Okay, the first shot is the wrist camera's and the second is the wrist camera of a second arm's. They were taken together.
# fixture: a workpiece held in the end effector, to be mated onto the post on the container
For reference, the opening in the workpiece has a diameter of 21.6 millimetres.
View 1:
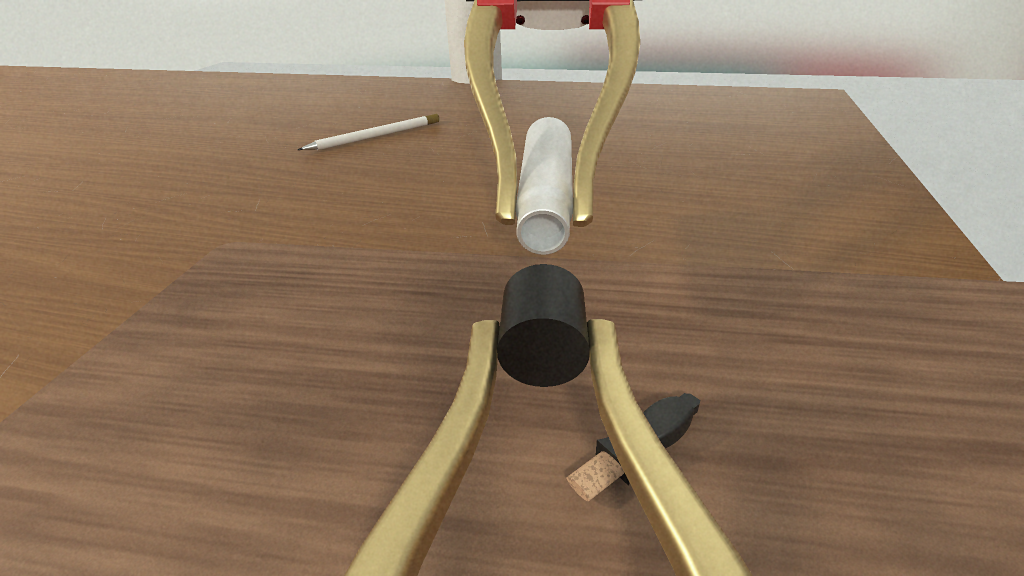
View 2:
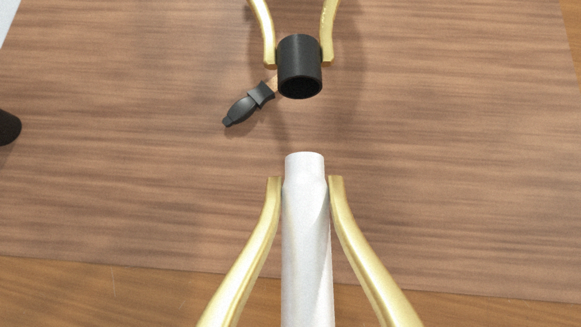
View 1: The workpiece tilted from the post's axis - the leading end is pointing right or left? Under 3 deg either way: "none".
none
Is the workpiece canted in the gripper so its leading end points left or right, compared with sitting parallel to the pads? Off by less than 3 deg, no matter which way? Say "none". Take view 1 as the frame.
none
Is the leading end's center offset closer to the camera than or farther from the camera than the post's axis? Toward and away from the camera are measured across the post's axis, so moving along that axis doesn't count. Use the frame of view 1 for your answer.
closer
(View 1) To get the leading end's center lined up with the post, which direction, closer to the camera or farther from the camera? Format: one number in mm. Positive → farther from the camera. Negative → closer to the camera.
2
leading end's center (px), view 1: [543, 297]
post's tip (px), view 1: [542, 233]
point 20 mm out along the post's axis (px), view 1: [541, 263]
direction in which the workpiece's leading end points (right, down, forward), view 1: [0.05, -0.58, 0.81]
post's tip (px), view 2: [304, 158]
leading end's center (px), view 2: [300, 88]
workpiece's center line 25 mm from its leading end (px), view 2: [298, 50]
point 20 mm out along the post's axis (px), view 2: [303, 123]
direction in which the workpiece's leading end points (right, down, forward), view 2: [0.03, 0.95, -0.30]
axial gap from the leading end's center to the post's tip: 41 mm
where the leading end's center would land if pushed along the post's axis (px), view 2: [301, 157]
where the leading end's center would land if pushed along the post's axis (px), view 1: [546, 228]
